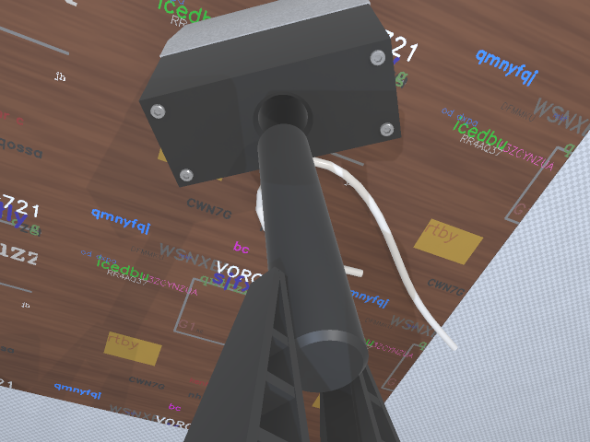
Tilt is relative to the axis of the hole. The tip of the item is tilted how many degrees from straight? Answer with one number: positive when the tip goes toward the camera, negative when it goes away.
-3°

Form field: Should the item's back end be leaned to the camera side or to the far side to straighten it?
The back end should be leaned 3° to the far side.

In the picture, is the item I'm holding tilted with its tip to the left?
Yes

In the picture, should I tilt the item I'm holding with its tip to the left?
No

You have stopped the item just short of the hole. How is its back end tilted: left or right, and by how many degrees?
Right, 4°

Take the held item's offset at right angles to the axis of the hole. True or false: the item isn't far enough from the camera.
False

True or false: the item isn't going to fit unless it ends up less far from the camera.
True

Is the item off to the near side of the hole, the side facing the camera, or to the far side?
far
